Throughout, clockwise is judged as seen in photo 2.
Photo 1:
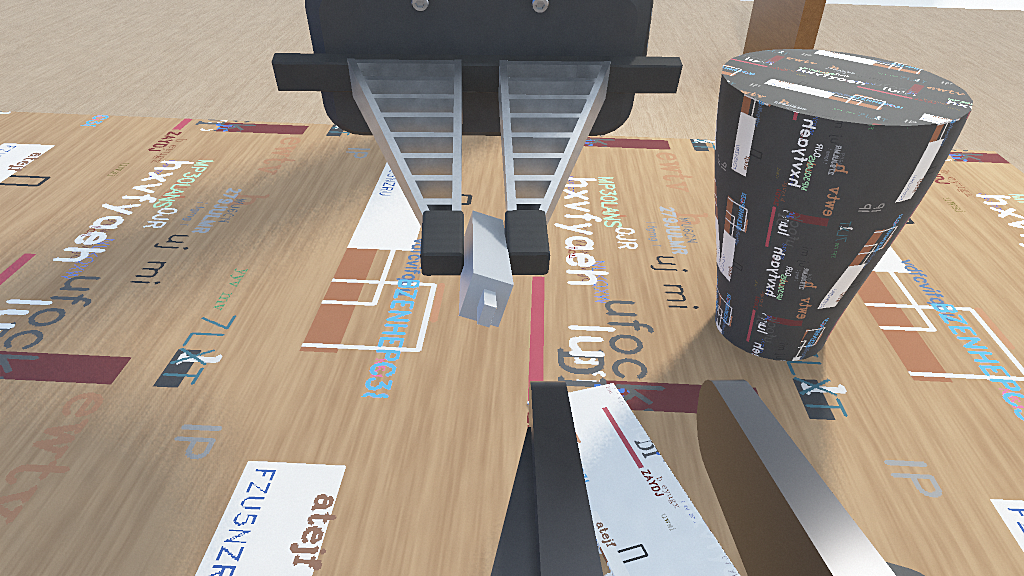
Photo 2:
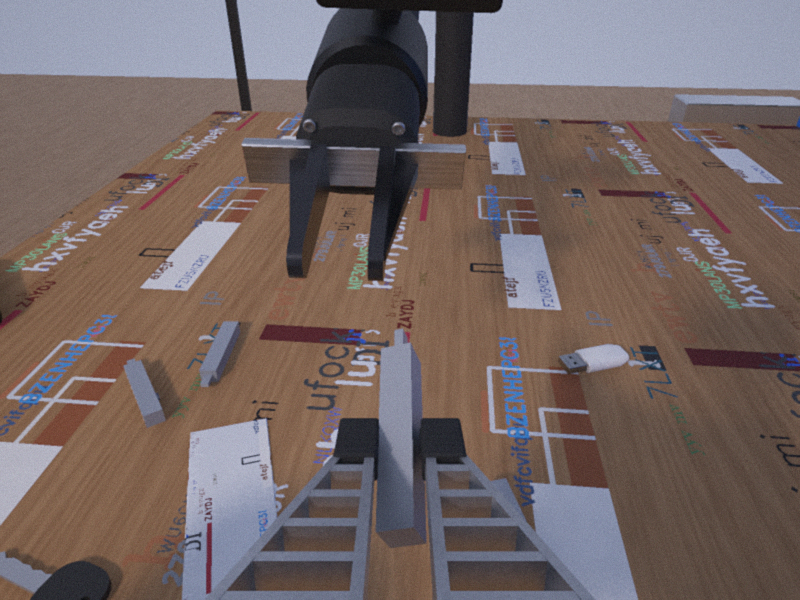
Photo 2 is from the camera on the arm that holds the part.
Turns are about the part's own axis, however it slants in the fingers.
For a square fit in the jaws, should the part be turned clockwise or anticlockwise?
Clockwise

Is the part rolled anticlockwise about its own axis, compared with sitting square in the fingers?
Yes
